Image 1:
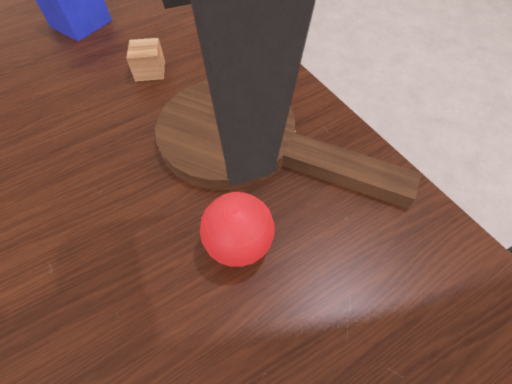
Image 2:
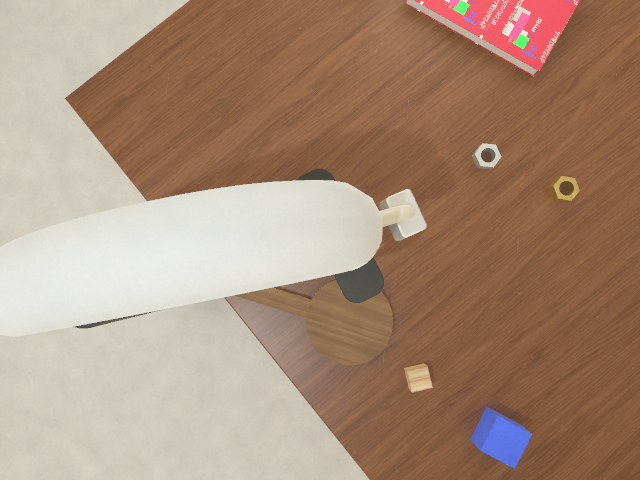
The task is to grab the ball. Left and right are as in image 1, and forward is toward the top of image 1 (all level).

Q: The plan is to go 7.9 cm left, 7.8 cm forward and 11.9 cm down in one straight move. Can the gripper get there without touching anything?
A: Yes.
